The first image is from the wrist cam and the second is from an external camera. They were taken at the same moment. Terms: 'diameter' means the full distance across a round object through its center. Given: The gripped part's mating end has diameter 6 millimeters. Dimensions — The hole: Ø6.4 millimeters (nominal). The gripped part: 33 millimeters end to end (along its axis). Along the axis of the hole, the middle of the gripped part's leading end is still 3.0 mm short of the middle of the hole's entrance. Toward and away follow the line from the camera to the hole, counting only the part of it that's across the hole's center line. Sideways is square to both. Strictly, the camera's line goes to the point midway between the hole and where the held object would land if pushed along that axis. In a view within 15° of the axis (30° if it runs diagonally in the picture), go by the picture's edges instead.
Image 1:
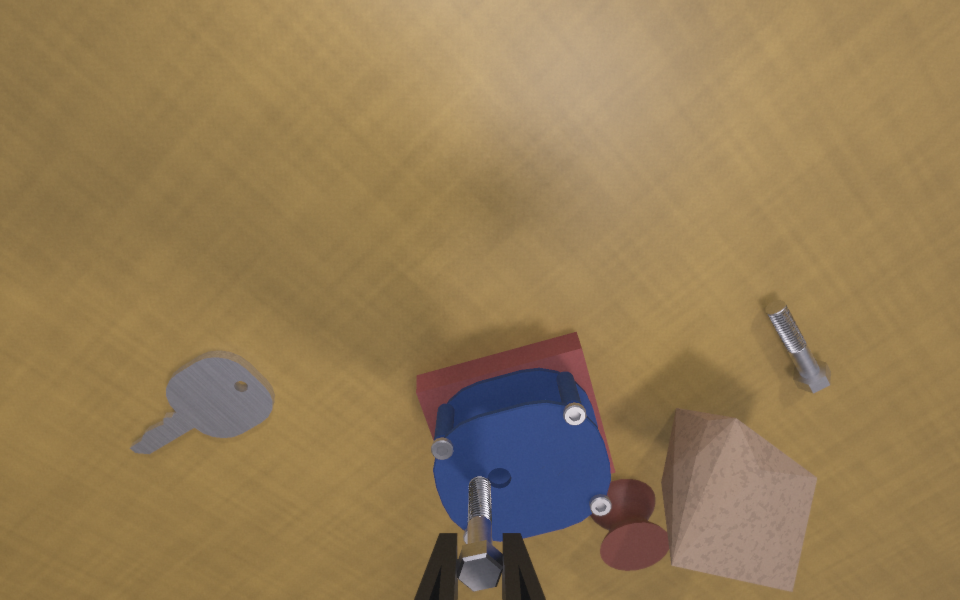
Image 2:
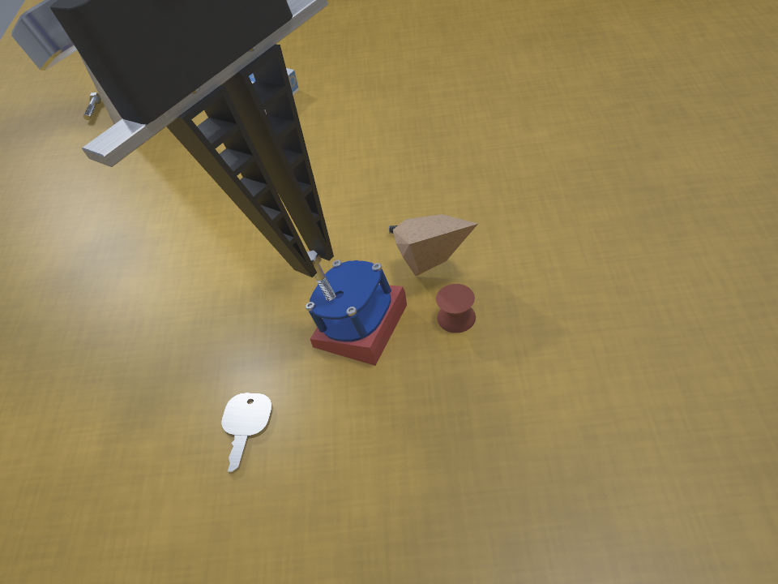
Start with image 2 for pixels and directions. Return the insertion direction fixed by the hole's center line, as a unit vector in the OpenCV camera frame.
[0.30, 0.69, 0.66]

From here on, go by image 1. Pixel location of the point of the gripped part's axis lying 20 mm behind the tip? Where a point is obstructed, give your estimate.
(479, 534)

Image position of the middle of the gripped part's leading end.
(479, 485)

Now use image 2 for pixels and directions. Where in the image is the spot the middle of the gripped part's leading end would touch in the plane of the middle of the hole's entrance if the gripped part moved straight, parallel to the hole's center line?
(332, 300)

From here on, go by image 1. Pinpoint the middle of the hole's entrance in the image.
(499, 478)

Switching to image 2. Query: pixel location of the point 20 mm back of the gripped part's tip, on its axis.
(318, 273)

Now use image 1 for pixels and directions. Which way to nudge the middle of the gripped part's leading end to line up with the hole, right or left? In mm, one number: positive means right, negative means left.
+5.3

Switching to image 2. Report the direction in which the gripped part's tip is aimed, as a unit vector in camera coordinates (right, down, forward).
[0.30, 0.69, 0.66]

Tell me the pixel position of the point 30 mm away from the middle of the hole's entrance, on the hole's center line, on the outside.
(319, 258)

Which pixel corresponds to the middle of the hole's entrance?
(338, 294)

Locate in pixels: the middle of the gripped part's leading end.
(331, 297)

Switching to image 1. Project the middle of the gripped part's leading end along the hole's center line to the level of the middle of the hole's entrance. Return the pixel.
(479, 478)
